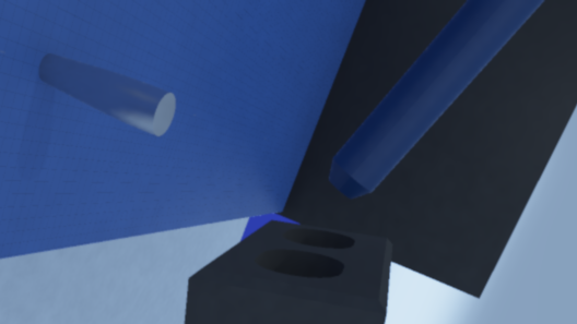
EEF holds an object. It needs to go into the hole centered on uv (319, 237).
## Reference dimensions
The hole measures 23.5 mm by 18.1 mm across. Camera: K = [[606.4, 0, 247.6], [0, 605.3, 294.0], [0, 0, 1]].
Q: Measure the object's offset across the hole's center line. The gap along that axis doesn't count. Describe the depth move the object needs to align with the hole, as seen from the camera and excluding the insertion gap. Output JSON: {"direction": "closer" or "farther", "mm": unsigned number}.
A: {"direction": "farther", "mm": 22.4}
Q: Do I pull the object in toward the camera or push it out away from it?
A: Push it out away from the camera, 22.4 mm.
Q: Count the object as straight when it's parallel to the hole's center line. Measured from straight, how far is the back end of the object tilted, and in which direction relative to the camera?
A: 2°, toward the camera
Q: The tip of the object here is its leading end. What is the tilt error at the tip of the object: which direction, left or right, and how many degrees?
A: Left, 32°
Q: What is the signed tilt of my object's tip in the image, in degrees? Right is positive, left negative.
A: -32°
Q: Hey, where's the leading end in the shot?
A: (340, 188)
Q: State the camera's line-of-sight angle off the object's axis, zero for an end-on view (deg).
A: 84 deg
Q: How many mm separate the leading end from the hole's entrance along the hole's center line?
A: 15.5 mm
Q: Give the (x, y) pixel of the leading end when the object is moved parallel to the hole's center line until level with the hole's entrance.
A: (329, 258)
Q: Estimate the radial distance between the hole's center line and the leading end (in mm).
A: 22.6 mm
